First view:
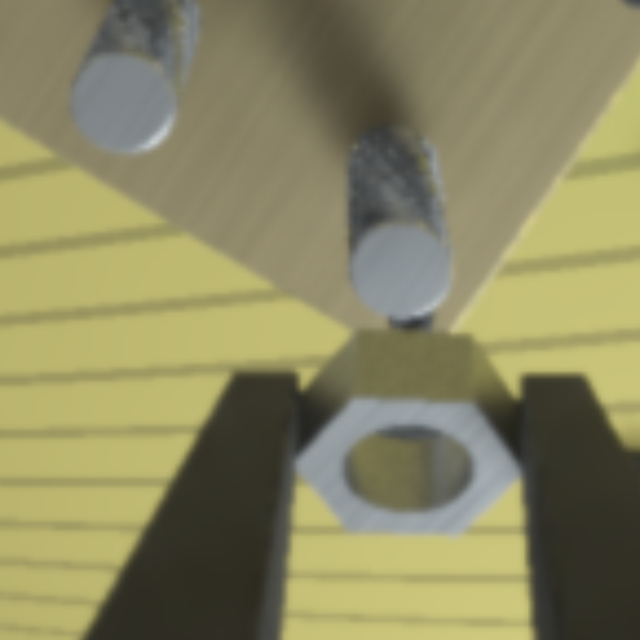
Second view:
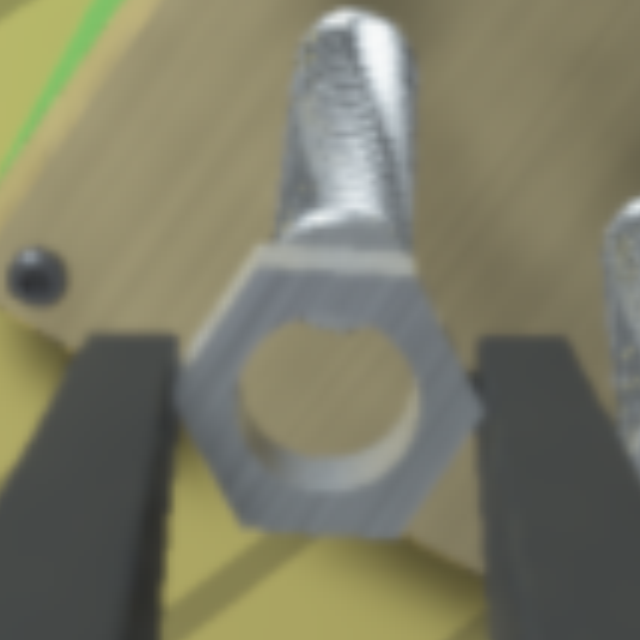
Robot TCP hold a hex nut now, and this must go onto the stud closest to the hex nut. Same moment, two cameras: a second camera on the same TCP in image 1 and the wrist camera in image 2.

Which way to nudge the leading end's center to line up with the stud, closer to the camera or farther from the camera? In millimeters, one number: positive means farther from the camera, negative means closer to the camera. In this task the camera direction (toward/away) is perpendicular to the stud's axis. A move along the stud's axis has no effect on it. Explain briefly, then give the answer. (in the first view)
The first view: leading end at (409, 396), stud at (401, 270)
The second view: leading end at (327, 374), stud at (340, 275)
Let g be the gap along the axis, d the offset away from the first view's camera, and s the offset to the right in the first view
s ≈ -0.3 mm
In the first view it looks 10.7 mm out along the axis: 0.35 g + 0.94 d = 10.7
In the second view it looks 6.3 mm out along the axis: 0.51 g - 0.85 d + 0.12 s = 6.3
Solving: g = 19.4 mm, d = 4.2 mm
Answer: -4.2

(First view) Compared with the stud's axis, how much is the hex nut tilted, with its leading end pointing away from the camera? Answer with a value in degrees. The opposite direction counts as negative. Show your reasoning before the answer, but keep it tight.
If it were straight, the hex nut would be seen about 24° from end-on
It's seen about 45° from end-on
Its rear end leans 45 - 24 = 21° farther from the camera, so its leading end points closer to the camera
Answer: -21
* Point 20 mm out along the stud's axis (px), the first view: (408, 354)
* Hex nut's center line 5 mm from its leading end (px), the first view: (408, 439)
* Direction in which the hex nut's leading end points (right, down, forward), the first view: [-0.01, -0.52, 0.85]
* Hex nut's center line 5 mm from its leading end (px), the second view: (327, 391)
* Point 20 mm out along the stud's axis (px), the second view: (327, 437)
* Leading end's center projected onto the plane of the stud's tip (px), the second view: (339, 222)
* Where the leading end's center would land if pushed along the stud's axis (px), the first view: (401, 312)
